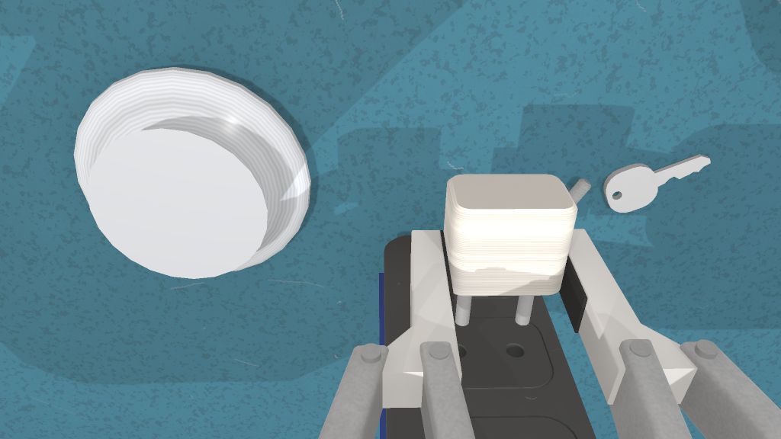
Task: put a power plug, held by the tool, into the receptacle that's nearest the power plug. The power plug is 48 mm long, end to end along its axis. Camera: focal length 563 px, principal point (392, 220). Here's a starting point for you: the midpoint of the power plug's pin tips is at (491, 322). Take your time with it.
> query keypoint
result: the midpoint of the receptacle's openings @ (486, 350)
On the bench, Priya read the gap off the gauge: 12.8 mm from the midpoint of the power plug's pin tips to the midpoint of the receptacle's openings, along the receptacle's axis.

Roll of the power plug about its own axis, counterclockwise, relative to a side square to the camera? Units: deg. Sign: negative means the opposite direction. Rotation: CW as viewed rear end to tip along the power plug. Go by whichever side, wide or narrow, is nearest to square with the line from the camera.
15
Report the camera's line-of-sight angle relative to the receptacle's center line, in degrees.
45°
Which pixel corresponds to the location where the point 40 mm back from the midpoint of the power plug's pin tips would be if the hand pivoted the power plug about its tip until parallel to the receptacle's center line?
(506, 214)
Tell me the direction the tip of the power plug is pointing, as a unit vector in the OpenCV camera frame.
[-0.01, 0.84, 0.54]
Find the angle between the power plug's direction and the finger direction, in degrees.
93°
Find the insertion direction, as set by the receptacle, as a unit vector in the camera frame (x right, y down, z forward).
[-0.01, 0.84, 0.54]
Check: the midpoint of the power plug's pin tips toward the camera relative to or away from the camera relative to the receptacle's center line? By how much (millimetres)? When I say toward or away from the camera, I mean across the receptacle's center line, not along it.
Toward, 0.2 mm
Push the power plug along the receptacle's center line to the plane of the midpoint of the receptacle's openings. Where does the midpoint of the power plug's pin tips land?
(487, 351)
